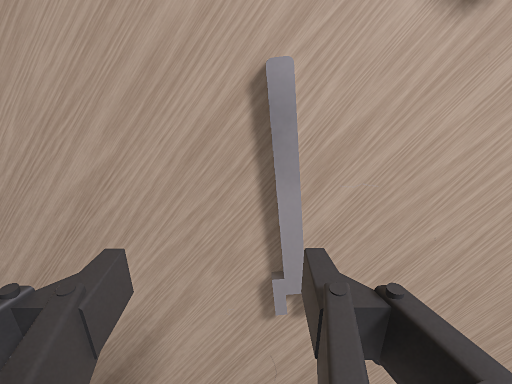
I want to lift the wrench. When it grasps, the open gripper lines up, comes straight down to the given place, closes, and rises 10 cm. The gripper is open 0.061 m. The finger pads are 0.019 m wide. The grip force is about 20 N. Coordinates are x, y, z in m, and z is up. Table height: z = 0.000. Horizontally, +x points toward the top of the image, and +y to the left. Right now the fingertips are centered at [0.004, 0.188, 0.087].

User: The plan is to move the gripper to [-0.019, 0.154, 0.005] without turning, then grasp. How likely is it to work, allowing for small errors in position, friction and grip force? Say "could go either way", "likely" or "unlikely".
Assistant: likely

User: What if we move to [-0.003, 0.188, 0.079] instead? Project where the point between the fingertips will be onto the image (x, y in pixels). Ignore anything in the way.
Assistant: [219, 271]

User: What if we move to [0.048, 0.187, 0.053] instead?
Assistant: [223, 126]

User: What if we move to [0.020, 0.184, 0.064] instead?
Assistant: [230, 203]

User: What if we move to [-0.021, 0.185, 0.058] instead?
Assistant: [233, 275]

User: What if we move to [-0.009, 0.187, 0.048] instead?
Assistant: [228, 242]

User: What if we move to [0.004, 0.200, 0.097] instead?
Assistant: [175, 290]
